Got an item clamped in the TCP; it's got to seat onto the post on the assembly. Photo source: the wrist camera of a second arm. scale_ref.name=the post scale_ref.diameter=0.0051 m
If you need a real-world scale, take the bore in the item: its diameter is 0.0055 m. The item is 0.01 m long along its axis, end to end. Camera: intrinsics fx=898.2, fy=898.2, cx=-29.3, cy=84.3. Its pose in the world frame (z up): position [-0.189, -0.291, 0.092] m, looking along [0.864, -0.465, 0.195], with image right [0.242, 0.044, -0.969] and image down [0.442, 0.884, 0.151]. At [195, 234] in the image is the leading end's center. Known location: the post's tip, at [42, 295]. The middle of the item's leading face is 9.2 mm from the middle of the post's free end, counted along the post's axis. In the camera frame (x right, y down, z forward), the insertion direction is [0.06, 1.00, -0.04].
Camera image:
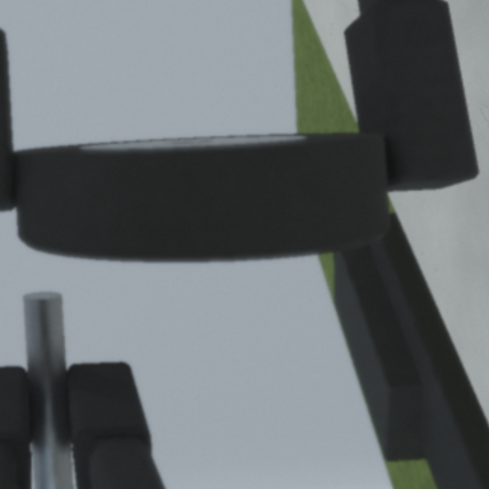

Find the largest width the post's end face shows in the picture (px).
39 px
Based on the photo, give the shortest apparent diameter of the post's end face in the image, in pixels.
8 px
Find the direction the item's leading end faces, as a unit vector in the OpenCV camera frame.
[0.05, 1.00, -0.04]
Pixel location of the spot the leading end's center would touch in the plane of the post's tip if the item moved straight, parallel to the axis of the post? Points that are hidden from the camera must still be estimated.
[201, 318]
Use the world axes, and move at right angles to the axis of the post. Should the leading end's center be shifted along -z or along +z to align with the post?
+z
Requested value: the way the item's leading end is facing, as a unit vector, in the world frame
[0.42, 0.90, 0.09]
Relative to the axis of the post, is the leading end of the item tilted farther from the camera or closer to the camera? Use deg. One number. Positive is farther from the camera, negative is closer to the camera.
0
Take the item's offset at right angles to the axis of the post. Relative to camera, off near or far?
Near
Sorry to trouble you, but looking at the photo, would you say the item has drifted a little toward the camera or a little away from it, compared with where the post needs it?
toward
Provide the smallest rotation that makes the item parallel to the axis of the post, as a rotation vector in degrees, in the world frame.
[0, 0, 0]
